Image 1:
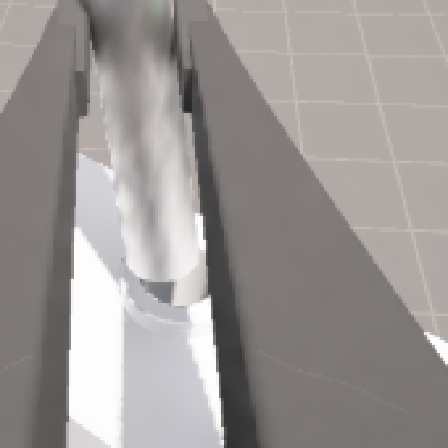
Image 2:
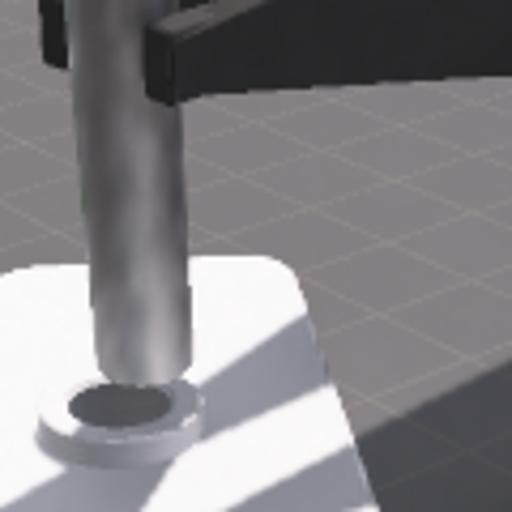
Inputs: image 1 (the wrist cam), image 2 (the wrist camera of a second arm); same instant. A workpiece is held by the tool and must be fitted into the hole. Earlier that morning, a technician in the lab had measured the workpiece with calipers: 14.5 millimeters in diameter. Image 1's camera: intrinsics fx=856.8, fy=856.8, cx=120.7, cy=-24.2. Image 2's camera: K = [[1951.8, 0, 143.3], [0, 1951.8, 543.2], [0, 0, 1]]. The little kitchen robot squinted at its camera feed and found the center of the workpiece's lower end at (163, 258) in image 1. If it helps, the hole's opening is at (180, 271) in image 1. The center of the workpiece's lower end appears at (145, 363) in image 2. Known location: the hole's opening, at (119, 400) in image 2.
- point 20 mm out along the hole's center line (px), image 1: (181, 199)
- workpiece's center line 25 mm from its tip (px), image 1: (149, 154)
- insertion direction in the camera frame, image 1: [0.03, 0.86, 0.51]
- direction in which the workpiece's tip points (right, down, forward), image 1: [0.13, 0.91, 0.40]
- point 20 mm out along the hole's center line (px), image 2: (114, 276)
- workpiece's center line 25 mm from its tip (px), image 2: (135, 215)
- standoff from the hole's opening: 6.5 mm
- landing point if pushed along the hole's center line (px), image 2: (146, 402)
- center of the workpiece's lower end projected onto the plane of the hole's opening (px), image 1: (164, 281)
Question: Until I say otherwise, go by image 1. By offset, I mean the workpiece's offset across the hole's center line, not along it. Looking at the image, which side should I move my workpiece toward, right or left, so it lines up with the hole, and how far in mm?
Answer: Right, 3.3 mm
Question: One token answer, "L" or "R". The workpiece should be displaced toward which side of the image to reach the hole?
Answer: R
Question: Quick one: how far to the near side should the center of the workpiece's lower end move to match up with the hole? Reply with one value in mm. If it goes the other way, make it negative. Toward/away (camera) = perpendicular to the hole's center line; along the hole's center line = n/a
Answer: -2.5
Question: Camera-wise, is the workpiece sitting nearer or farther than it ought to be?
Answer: nearer
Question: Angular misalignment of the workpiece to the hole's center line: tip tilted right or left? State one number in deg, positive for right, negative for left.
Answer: 6
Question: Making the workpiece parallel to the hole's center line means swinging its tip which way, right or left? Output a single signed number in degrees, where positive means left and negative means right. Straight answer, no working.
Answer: 6
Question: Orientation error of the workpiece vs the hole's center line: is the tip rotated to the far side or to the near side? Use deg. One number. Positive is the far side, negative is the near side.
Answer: -7
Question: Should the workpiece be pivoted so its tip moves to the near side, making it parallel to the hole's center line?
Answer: no
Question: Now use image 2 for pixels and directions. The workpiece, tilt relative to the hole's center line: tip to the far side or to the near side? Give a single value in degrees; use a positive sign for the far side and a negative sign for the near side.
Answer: 9
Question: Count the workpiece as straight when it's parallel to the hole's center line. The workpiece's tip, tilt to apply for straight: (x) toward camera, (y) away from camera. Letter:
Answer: x
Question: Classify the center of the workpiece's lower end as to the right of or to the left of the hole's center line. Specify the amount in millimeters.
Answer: 4.1 mm right
